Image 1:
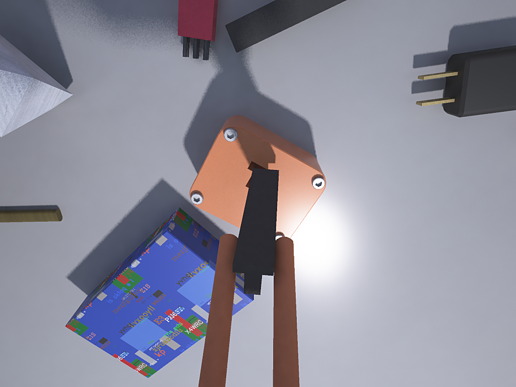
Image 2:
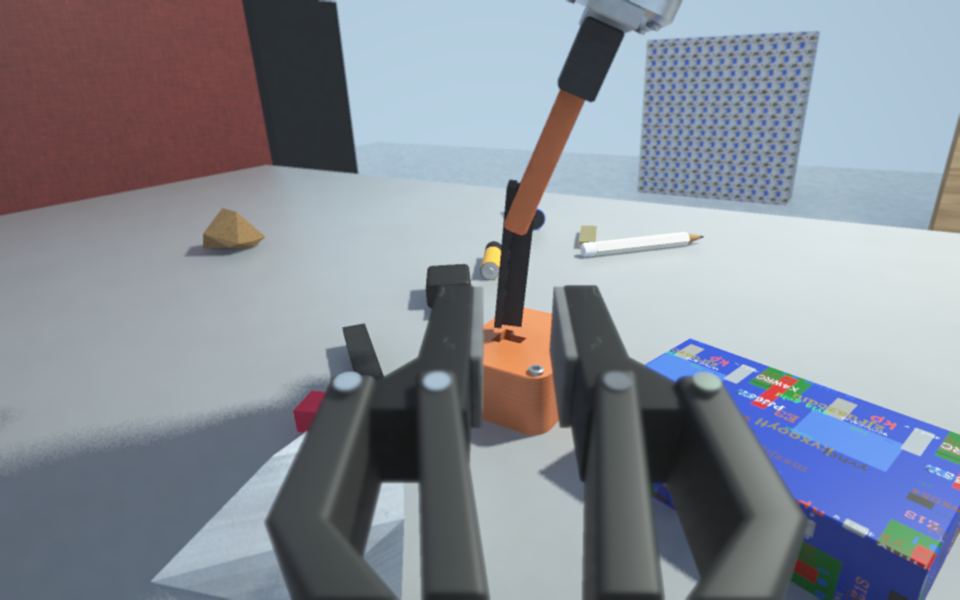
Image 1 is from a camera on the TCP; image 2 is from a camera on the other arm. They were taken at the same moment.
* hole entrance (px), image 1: (257, 178)
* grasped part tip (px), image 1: (265, 180)
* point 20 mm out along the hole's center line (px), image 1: (255, 194)
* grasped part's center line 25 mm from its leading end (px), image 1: (261, 208)
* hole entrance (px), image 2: (510, 337)
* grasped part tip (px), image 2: (508, 323)
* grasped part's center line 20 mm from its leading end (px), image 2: (512, 284)
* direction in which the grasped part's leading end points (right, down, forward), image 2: [-0.08, 0.89, 0.45]
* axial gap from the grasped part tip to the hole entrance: 0.54 cm
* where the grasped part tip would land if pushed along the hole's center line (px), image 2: (508, 333)
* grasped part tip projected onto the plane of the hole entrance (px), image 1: (265, 176)

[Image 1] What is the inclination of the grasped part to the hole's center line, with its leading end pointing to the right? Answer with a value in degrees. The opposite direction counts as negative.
3

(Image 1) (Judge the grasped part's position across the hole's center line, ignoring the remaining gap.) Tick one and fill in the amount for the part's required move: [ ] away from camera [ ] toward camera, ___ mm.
Away from camera, 1.3 mm

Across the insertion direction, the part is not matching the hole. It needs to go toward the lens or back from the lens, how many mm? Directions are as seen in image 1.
Back from the lens, 1.3 mm.

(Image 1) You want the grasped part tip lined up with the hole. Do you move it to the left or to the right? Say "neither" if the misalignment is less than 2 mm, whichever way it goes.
left

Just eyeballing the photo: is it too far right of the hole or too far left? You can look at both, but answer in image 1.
It's too far right.

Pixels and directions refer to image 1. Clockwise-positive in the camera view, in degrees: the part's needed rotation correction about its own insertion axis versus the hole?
26°

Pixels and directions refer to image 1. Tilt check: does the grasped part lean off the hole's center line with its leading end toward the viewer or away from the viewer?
toward

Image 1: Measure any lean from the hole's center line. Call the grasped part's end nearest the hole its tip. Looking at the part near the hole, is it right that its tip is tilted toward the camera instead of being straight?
Yes
